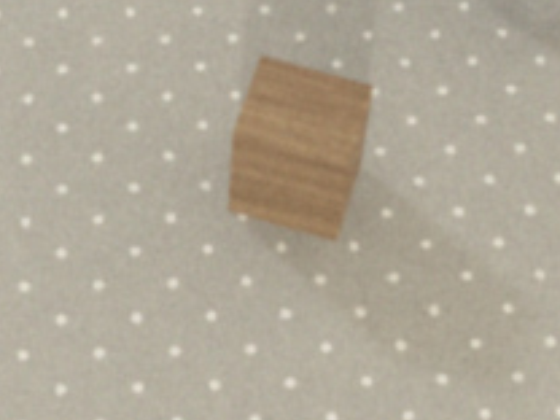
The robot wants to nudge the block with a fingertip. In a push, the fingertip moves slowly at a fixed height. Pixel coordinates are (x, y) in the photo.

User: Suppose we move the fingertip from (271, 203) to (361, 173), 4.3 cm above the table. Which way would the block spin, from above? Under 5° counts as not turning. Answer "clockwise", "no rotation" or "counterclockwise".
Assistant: counterclockwise
